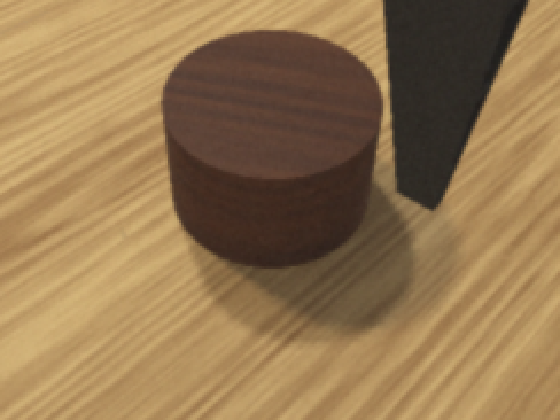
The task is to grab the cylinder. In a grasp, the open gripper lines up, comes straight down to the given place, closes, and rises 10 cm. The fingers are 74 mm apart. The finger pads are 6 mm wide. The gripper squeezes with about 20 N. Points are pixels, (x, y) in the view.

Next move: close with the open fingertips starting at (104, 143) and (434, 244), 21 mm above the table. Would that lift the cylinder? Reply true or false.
false
